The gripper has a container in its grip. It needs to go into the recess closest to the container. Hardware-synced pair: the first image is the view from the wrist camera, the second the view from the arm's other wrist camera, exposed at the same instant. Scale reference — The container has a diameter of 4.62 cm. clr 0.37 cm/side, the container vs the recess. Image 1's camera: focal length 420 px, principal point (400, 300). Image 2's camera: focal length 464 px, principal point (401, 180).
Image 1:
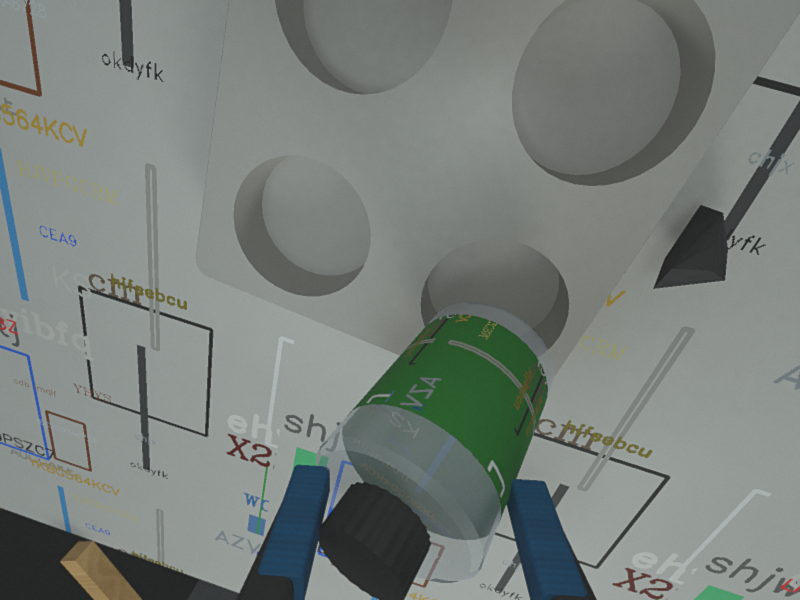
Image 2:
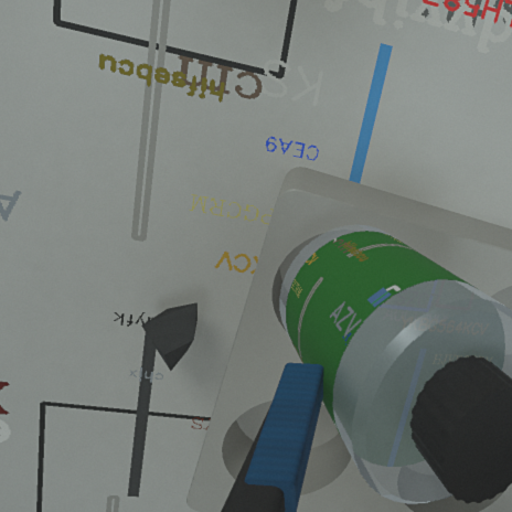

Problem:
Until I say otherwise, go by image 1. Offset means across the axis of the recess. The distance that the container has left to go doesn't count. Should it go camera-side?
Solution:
Yes.
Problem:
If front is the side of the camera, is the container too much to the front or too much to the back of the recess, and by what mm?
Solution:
Too much to the back, 11.3 mm.
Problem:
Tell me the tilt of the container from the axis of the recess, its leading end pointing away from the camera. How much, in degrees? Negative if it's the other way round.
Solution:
-6
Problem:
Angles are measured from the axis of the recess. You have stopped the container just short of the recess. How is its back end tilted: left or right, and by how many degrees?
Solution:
Left, 21°
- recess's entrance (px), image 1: (492, 309)
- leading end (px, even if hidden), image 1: (486, 357)
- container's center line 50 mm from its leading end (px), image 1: (419, 466)
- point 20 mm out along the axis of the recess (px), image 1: (493, 335)
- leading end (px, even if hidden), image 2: (347, 290)
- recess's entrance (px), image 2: (345, 295)
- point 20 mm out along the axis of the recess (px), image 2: (346, 328)
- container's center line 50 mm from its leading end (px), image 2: (420, 367)
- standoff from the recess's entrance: 15.2 mm
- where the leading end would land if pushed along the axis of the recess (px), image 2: (347, 267)
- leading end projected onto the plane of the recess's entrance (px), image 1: (486, 335)
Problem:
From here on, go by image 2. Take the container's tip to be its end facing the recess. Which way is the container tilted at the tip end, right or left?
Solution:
Left
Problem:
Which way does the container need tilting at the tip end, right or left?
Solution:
Right
